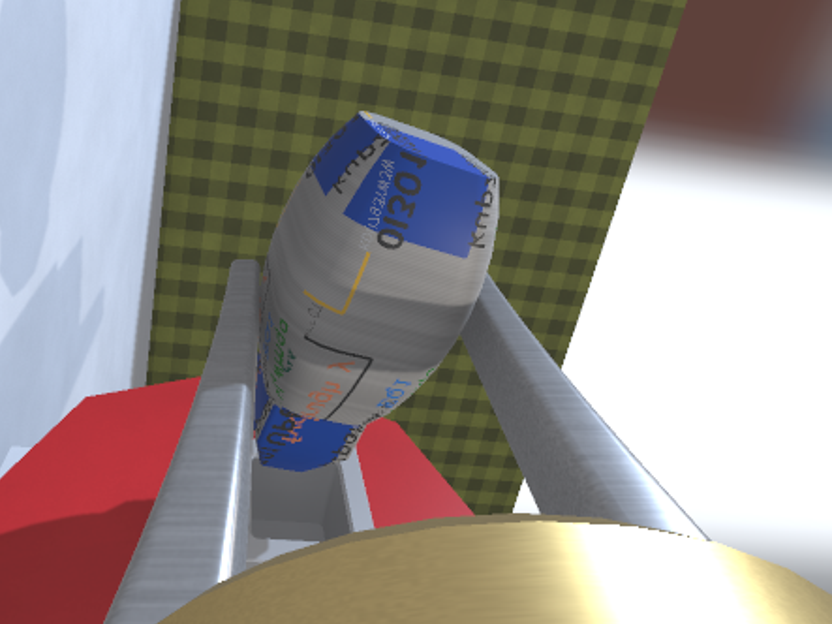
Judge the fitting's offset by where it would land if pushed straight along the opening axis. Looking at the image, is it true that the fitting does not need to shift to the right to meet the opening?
No
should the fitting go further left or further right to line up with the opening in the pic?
further right
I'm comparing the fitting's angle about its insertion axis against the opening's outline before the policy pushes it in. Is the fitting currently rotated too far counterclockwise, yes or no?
Yes.
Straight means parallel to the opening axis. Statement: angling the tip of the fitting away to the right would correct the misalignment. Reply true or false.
true
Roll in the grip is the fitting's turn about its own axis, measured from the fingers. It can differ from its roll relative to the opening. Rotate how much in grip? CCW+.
-7.3°
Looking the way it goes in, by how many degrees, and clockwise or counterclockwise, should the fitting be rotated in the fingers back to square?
It should be rotated 7.3° clockwise back to square.
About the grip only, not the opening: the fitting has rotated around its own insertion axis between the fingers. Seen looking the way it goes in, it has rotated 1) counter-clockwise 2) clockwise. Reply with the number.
1
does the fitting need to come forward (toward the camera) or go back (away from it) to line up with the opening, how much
forward, 3.8 mm
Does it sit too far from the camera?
Yes.
